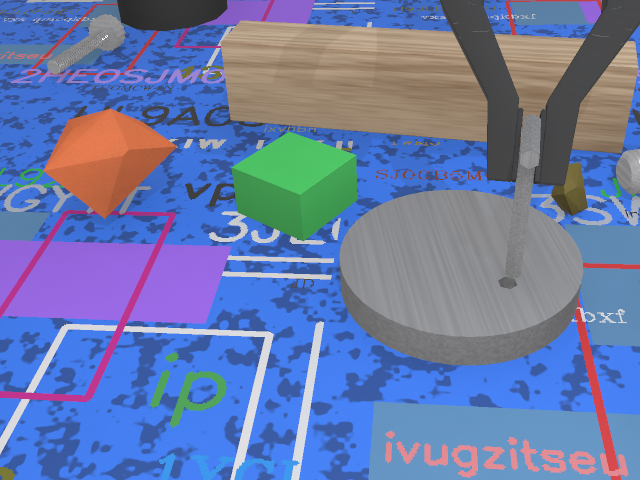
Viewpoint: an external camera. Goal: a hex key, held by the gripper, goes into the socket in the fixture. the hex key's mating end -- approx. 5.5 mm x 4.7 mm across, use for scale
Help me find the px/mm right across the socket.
3.3

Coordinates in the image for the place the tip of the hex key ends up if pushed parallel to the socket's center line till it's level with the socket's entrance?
(512, 278)

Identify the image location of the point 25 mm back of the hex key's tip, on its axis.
(521, 208)

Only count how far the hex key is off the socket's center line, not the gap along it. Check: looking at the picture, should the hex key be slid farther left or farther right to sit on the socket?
Farther left

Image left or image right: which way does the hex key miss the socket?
Image right

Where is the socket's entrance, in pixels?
(507, 282)

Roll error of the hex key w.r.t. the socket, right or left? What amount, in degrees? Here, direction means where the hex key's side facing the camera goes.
18° left

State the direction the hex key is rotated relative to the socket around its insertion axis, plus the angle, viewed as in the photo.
clockwise, 18°

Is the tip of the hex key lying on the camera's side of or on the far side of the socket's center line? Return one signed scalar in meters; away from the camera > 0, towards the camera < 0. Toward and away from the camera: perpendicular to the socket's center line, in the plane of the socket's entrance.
+0.003

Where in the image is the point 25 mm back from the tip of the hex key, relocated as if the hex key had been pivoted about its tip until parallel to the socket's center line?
(520, 208)

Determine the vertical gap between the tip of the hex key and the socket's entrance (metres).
0.002

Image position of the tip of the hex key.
(512, 273)

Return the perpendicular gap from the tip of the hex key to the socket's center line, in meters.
0.003
